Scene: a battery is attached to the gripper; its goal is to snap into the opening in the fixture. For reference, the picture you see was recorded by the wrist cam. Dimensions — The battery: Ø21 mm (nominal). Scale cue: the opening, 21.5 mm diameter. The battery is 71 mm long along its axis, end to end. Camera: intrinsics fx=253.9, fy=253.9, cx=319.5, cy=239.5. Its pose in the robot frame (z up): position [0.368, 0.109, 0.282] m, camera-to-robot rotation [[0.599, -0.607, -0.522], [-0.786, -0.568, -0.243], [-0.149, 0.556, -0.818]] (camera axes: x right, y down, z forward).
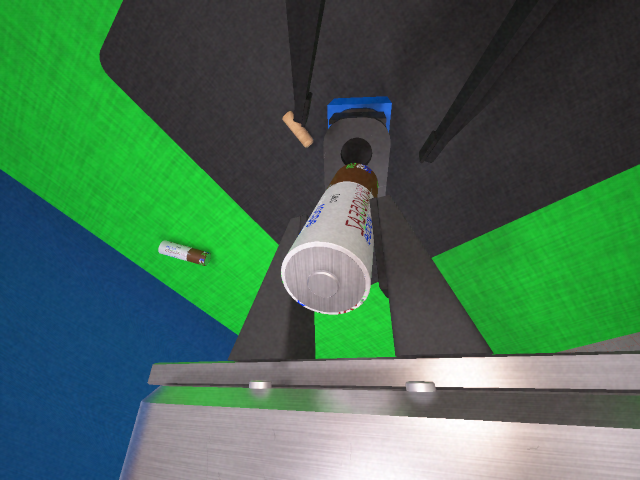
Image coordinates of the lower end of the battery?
(355, 186)
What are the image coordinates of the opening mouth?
(356, 154)
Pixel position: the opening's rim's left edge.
(340, 153)
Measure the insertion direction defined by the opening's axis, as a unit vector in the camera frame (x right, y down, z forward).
[0.15, -0.56, 0.82]
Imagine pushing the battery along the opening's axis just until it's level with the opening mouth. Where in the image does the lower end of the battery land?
(358, 148)
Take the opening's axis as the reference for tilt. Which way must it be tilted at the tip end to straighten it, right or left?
left
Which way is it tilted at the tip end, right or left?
right
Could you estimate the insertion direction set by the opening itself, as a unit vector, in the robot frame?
[0.00, 0.00, -1.00]
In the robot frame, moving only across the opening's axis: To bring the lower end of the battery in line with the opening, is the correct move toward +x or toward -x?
-x
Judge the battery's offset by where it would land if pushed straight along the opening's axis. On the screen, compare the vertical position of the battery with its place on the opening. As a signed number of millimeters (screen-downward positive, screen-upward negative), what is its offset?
-3.9 mm
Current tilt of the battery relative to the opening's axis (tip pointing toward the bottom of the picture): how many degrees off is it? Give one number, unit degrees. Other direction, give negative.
4
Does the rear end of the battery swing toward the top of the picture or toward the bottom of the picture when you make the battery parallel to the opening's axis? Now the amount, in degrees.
Down, 4°
